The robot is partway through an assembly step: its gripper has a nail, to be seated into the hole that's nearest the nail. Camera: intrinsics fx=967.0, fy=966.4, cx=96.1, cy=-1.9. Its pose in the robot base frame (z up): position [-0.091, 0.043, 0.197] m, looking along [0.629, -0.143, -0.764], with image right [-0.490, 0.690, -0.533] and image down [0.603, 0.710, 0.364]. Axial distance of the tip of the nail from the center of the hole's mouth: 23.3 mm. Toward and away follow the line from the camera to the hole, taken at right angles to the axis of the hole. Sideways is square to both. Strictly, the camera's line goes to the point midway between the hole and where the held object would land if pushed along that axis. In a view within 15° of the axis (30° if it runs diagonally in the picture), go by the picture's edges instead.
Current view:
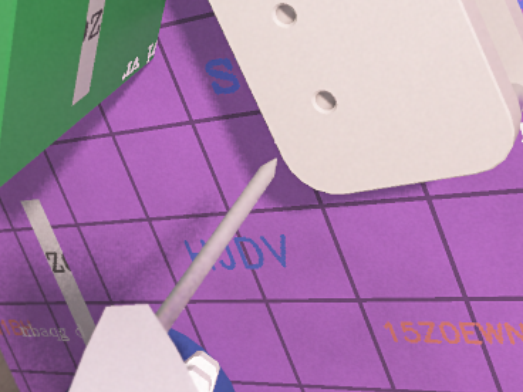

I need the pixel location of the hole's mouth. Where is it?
[324, 102]
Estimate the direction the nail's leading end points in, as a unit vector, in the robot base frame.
[-0.02, -0.04, -1.00]
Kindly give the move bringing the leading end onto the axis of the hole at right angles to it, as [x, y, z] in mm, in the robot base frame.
[-0.9, 0.3, 0.0]
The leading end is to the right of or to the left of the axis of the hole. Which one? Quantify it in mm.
Left, 0.4 mm
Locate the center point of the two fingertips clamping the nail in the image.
[129, 337]
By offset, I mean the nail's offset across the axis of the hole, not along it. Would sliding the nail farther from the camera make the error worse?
Yes
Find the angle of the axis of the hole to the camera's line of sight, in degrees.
35°
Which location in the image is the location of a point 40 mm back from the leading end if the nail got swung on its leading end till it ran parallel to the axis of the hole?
[174, 286]
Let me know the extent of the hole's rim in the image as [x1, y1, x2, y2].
[314, 92, 334, 111]
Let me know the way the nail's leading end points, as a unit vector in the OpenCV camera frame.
[0.51, -0.40, 0.76]
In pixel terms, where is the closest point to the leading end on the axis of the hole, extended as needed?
[280, 157]
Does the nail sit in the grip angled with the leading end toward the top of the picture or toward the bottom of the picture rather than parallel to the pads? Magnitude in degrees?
Up, 2°
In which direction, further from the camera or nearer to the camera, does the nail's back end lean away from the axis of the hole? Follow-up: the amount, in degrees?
Further, 1°
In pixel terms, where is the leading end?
[275, 159]
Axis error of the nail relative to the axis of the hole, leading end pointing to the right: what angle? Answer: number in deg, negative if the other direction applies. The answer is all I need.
-2
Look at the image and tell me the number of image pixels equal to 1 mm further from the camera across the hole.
4.0
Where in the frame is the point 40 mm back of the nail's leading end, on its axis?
[180, 296]
